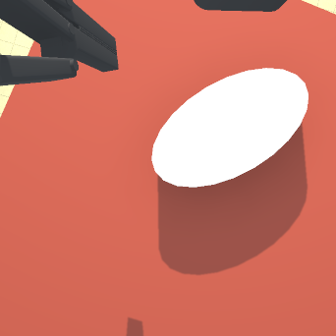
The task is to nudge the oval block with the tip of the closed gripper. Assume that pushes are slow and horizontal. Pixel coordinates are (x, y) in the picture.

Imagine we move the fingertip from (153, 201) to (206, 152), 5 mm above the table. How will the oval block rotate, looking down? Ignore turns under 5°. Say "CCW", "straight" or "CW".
straight
